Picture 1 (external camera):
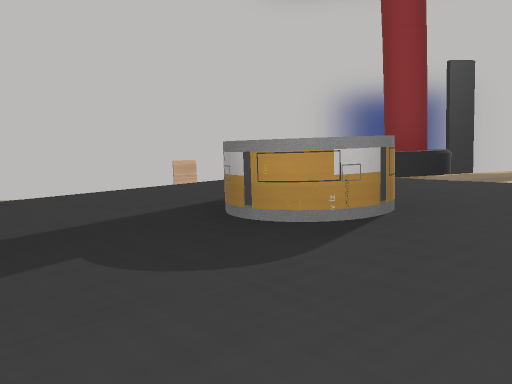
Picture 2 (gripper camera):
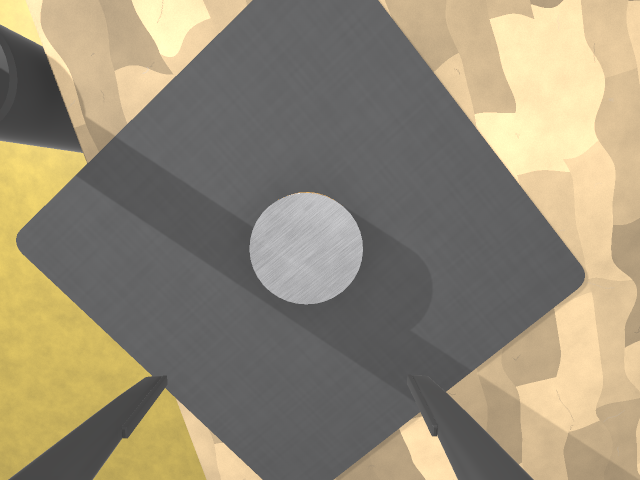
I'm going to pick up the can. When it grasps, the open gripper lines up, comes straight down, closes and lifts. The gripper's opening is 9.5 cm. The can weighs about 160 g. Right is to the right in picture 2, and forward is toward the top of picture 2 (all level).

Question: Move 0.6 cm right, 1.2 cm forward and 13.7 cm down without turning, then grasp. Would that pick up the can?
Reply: Yes

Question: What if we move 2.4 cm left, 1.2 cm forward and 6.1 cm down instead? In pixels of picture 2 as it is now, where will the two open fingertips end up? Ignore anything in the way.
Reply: [170, 298] and [336, 298]
